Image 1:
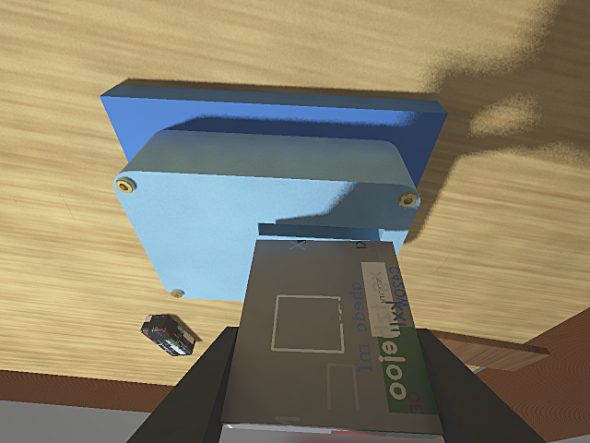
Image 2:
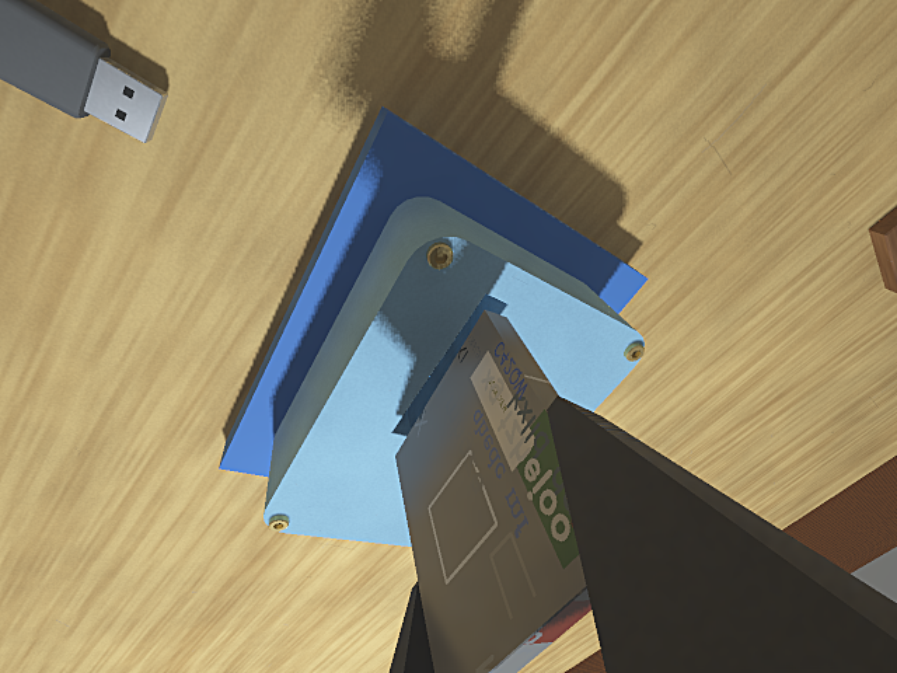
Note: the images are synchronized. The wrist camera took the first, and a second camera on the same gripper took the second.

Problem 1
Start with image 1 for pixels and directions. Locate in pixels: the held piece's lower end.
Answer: (323, 245)
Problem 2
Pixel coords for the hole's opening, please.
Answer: (320, 232)
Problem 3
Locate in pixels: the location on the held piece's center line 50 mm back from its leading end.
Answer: (327, 414)
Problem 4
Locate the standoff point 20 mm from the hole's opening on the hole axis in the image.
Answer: (322, 275)
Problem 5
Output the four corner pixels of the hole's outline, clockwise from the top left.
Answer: (258, 223), (384, 229), (380, 241), (259, 235)
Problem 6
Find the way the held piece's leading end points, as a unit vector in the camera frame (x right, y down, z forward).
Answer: [0.05, -0.71, 0.71]
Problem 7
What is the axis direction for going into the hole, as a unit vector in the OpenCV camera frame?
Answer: [0.04, -0.69, 0.72]
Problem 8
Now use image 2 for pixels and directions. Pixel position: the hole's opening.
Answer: (446, 372)
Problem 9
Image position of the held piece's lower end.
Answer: (446, 392)
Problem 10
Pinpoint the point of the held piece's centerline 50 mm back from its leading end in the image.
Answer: (528, 621)
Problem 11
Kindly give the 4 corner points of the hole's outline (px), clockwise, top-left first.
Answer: (486, 294), (508, 304), (412, 437), (391, 432)
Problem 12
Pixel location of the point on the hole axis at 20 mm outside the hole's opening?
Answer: (466, 428)
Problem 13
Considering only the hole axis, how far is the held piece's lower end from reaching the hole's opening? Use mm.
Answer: 8.9 mm
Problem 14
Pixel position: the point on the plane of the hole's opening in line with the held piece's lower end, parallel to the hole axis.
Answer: (438, 369)
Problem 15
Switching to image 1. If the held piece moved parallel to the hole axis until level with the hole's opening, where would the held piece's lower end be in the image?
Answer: (322, 227)
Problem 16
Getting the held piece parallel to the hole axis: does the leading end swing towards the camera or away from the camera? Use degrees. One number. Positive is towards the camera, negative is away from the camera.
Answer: -1.3
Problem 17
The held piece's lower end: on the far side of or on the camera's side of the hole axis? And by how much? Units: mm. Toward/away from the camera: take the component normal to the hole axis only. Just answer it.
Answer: Camera's side, 2.6 mm
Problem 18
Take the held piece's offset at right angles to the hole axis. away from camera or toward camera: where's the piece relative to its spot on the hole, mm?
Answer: toward camera, 2.6 mm
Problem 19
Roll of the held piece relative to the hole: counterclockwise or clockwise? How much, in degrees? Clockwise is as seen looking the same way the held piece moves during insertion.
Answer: Counterclockwise, 4.1 deg
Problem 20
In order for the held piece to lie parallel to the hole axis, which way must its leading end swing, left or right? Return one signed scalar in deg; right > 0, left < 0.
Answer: -0.9
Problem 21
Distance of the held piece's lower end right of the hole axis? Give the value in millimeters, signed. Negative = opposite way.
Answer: +0.6
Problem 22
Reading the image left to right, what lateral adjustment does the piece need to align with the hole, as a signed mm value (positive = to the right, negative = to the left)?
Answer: -0.6 mm
